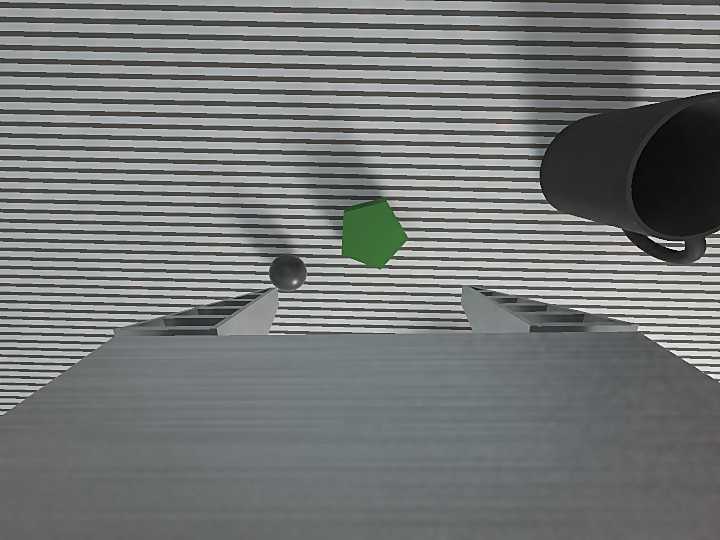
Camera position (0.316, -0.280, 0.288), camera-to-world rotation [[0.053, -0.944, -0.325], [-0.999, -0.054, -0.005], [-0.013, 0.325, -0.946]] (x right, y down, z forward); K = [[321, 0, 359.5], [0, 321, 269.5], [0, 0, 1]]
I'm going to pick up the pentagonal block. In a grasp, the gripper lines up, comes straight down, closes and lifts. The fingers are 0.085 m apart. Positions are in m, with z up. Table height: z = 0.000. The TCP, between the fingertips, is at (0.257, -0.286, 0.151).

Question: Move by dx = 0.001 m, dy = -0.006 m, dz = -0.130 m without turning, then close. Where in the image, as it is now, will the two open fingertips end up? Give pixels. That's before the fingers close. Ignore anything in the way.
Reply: (324, 233) and (425, 232)

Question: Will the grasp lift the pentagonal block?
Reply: Yes.

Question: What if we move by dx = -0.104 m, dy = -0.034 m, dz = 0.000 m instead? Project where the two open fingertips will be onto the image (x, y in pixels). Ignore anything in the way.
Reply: (343, 467) and (492, 466)

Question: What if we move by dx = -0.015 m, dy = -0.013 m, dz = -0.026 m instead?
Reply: (313, 304) and (467, 302)

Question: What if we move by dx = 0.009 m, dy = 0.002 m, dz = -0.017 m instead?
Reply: (282, 266) and (450, 264)

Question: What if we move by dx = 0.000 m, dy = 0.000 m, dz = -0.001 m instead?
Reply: (278, 295) and (461, 293)
